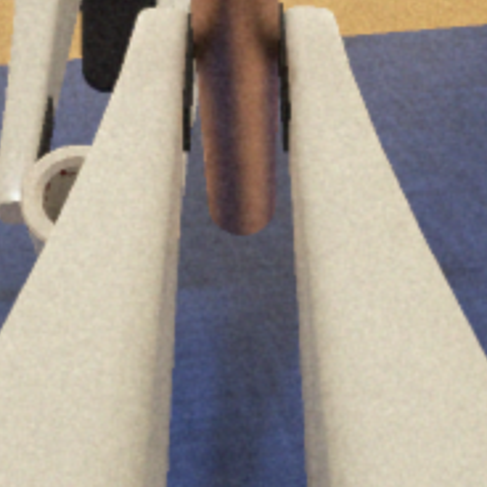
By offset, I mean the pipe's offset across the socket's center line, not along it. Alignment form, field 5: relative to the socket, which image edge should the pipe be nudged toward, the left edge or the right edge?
Left edge
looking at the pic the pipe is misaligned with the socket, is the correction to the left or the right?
to the left
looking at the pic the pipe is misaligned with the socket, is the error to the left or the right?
to the right
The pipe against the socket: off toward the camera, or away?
toward the camera
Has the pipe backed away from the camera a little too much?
No
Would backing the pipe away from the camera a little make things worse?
No
